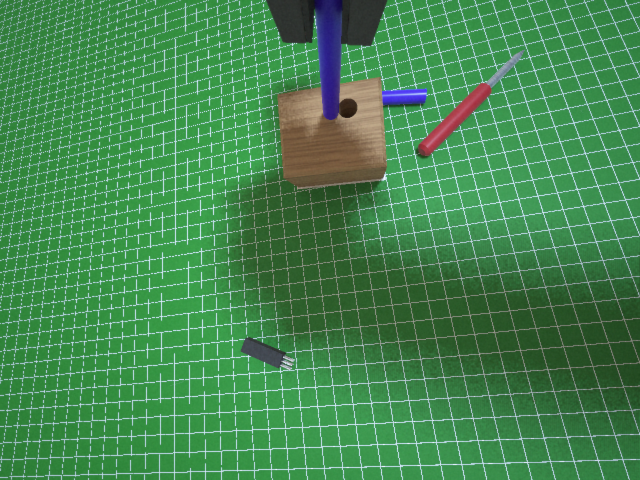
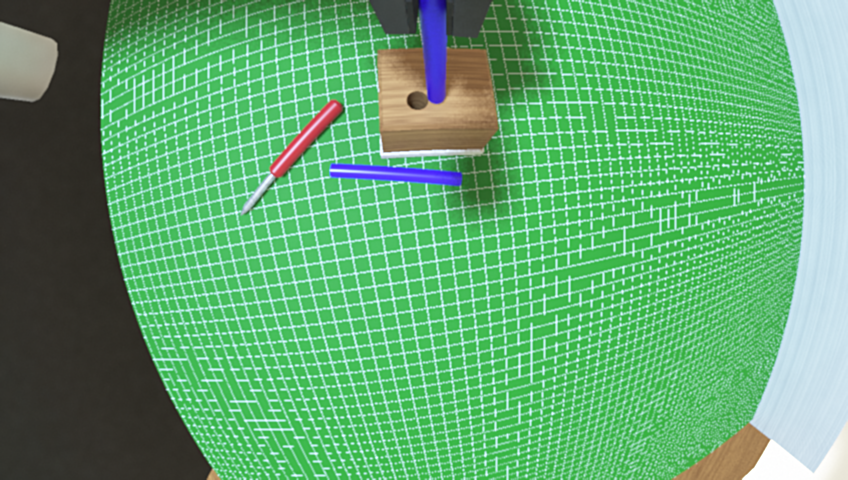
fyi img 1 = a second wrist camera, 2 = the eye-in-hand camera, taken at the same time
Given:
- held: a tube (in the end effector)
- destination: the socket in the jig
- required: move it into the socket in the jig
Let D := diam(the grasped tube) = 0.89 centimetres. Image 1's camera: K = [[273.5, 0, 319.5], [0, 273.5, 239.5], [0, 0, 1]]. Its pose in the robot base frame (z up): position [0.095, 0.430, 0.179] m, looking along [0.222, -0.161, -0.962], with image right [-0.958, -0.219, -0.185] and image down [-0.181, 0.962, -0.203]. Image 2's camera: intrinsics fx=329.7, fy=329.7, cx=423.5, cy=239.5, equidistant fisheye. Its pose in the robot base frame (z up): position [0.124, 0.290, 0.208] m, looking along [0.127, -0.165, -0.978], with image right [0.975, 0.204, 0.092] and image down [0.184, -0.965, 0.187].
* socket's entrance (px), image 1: [347, 108]
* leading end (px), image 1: [330, 112]
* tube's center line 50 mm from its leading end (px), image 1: [329, 48]
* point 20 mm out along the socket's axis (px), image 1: [344, 90]
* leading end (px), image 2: [436, 95]
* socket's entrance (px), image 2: [417, 100]
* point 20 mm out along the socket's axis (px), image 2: [420, 80]
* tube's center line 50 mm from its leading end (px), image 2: [434, 39]
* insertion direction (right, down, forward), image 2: [-0.08, 0.05, 1.00]
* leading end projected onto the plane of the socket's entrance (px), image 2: [435, 97]
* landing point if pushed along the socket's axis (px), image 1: [331, 113]

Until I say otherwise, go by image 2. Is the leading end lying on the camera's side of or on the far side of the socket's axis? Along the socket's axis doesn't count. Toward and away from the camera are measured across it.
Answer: far side

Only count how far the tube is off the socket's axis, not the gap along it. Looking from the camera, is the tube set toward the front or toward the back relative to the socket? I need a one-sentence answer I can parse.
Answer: It is set toward the back.

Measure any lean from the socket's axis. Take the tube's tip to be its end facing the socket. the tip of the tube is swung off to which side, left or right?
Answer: right

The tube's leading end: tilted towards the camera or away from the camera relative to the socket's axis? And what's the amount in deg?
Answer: away, 4 deg

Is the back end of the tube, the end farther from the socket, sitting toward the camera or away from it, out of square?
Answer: Toward the camera

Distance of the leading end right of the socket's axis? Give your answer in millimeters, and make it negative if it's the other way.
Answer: +8.8

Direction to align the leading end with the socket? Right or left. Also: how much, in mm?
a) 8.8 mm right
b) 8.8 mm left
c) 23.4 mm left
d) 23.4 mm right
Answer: b

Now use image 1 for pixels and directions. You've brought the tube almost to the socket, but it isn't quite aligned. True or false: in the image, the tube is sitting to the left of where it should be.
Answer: True

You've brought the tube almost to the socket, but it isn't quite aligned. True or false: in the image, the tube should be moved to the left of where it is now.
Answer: False
